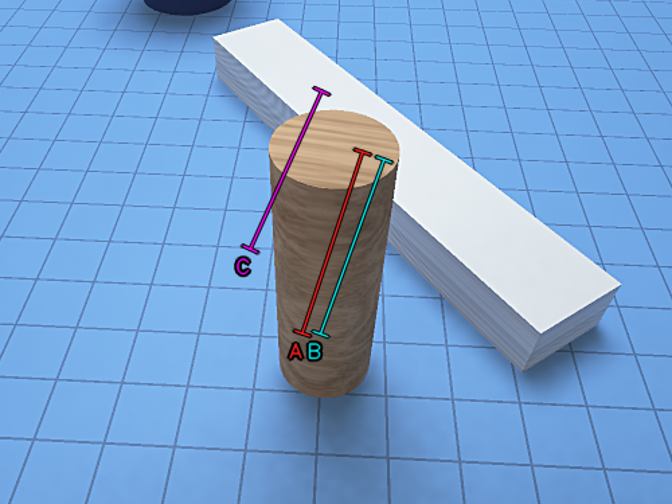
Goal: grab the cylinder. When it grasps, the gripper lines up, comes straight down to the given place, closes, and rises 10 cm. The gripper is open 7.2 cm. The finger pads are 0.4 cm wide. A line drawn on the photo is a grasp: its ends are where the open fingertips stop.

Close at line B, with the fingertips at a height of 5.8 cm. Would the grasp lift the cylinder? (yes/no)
yes
